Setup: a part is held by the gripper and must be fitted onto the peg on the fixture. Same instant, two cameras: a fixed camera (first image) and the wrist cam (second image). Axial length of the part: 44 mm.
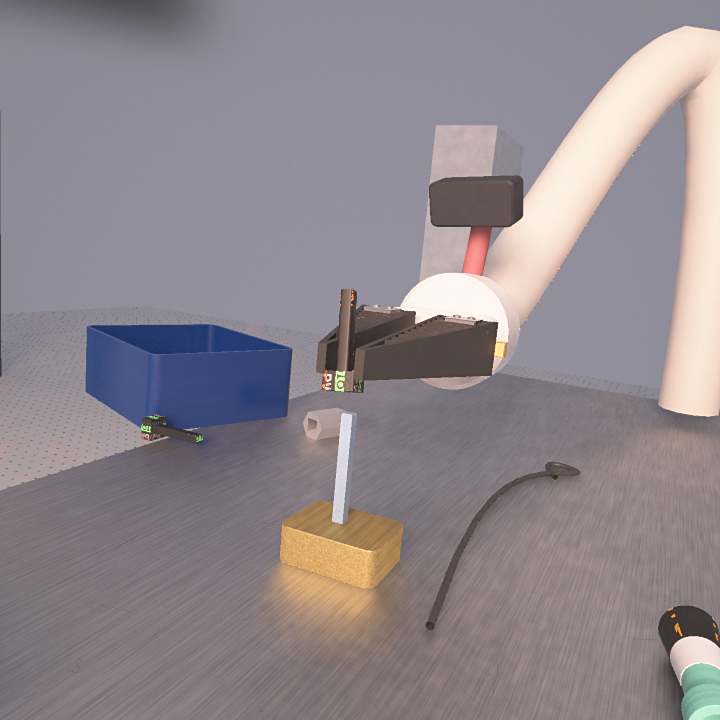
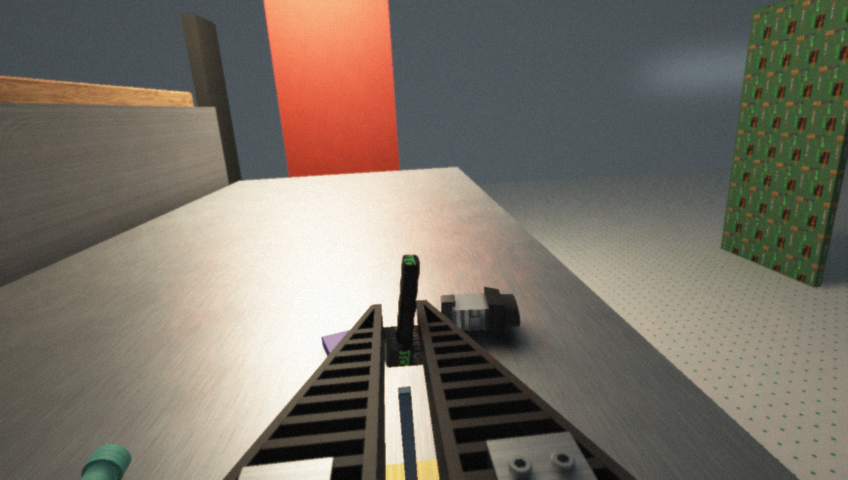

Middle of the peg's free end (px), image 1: (349, 412)
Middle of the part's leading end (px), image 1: (342, 391)
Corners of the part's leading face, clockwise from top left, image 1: (320, 390), (353, 391), (364, 393), (332, 391)
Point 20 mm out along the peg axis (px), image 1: (353, 368)
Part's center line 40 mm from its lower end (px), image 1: (348, 299)
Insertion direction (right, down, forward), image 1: [-0.09, 0.98, 0.17]
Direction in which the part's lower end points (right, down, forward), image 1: [-0.06, 1.00, -0.08]
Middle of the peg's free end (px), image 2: (404, 389)
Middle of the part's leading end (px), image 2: (402, 354)
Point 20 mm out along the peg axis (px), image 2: (400, 343)
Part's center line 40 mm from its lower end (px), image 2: (410, 268)
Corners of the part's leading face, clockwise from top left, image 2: (382, 342), (417, 340), (424, 365), (386, 368)
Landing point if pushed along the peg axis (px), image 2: (404, 377)
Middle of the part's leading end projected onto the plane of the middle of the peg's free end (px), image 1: (340, 416)
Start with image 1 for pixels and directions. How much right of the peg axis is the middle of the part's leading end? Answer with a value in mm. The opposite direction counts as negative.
-3.7
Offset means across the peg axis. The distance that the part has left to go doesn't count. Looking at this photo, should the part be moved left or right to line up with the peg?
It should be moved right.
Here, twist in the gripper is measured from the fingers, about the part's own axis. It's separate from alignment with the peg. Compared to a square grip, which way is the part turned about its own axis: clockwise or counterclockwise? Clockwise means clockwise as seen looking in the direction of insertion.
Counterclockwise
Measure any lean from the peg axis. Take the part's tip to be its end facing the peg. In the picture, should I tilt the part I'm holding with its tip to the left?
Yes
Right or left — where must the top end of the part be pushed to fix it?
It must be pushed to the right.
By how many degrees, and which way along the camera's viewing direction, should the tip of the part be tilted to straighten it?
14° away from the camera
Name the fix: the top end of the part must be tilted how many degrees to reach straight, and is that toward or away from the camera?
14 degrees toward the camera
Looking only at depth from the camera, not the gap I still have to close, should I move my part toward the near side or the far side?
Toward the far side.
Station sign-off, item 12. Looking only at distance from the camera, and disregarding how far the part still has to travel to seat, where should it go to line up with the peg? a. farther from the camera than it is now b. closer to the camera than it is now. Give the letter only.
a
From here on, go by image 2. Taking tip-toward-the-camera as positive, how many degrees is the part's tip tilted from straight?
-12 degrees
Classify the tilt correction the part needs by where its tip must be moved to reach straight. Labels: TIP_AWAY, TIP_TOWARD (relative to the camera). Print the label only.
TIP_TOWARD
